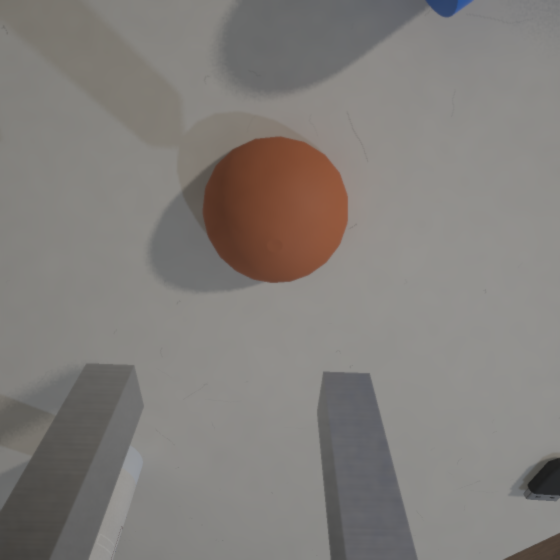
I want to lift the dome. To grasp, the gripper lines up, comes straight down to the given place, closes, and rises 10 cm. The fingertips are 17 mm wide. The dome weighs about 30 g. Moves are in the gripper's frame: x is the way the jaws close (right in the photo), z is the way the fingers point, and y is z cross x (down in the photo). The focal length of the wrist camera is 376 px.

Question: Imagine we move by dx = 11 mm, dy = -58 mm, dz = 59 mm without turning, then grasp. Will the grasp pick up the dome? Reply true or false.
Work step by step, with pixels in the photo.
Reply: Open fingertips: [201, 119] and [356, 127]
Their height above the table: 13 mm
Way in: clear.
Between the pads: nothing. They close 1 mm to the side of it.
Answer: false

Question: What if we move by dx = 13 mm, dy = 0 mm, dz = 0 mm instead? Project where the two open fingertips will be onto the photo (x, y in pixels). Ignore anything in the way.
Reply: [186, 387] and [365, 393]

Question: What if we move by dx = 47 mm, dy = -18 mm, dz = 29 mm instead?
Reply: [308, 279] and [464, 286]

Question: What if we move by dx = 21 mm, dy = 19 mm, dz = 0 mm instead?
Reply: [218, 430] and [381, 434]
